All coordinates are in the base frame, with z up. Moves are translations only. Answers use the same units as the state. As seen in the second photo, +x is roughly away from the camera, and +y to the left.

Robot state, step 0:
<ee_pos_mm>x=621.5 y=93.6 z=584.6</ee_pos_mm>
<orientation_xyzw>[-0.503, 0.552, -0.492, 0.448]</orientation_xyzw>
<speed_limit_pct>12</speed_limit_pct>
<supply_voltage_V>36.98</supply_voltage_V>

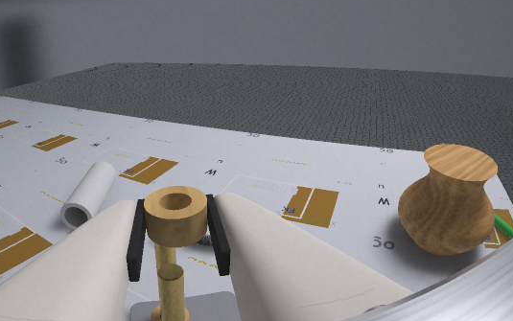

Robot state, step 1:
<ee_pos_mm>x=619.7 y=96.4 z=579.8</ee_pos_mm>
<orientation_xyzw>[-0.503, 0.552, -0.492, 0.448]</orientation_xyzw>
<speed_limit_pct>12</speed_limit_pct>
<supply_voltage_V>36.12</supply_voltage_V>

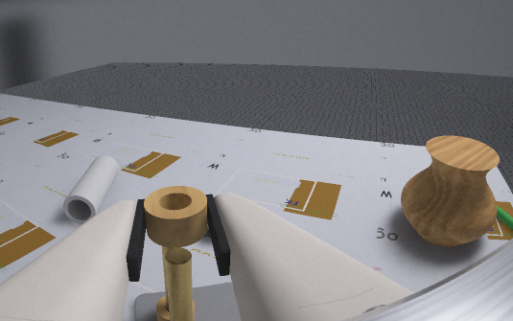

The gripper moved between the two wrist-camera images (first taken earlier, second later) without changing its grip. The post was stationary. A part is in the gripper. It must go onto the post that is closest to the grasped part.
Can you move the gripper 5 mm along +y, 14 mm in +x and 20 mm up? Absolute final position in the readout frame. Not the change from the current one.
x=633.7 y=101.4 z=599.8
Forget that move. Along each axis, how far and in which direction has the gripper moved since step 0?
x=-1.8 y=2.8 z=-4.8
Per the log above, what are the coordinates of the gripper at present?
x=619.7 y=96.4 z=579.8
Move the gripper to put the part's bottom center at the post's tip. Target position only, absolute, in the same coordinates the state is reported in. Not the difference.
x=619.7 y=96.4 z=569.9
